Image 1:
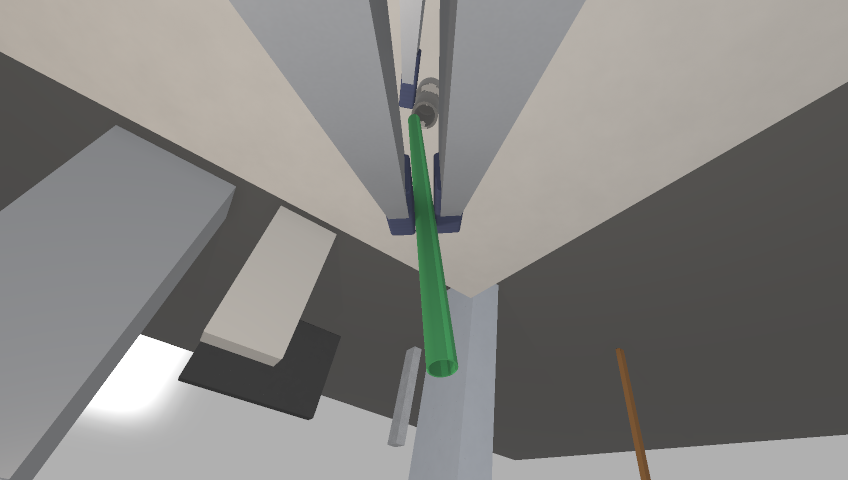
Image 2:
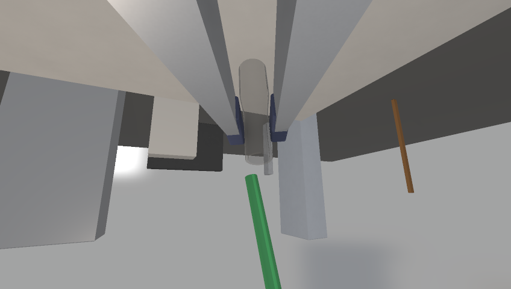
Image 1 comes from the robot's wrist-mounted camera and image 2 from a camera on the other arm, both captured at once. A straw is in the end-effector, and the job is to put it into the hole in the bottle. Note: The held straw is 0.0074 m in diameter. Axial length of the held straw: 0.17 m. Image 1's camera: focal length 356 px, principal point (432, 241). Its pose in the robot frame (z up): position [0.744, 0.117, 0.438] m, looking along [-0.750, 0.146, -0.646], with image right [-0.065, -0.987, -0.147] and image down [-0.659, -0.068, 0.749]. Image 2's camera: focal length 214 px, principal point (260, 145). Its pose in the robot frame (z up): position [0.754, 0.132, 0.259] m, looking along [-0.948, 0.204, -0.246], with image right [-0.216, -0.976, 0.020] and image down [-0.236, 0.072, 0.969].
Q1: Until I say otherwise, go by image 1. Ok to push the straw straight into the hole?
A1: No. Swing the straw's rear end 7 degrees to the left and 5 degrees toward the top of the picture, pivoting on its leading end. Shift the straw 5.7 mm to the right. Then push it straight in.

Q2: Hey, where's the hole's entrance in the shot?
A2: (424, 115)

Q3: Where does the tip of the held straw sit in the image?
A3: (414, 120)

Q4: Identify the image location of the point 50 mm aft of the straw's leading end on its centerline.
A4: (417, 153)

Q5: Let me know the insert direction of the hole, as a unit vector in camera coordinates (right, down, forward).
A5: [0.04, -0.54, 0.84]

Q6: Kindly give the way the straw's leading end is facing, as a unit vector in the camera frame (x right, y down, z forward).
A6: [-0.08, -0.60, 0.79]

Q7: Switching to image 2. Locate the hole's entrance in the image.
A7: (259, 159)

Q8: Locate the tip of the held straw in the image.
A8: (251, 176)

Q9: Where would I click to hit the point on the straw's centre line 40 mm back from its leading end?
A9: (265, 250)

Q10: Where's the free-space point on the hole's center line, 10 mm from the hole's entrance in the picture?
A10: (260, 174)

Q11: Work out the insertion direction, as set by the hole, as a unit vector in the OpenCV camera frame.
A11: [-0.07, -0.85, 0.52]

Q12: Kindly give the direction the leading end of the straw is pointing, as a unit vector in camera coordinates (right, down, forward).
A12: [-0.21, -0.86, 0.46]

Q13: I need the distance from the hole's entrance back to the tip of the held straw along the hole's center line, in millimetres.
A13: 10.6 mm

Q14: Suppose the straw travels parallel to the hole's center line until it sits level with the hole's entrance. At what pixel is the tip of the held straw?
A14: (250, 160)

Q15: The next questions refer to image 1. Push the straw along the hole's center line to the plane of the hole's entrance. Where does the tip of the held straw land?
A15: (415, 115)

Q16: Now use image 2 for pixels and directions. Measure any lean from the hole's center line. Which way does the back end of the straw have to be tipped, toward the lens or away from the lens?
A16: Toward the lens

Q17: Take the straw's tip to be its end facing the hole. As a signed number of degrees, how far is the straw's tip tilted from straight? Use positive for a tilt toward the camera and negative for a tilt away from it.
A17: +3°
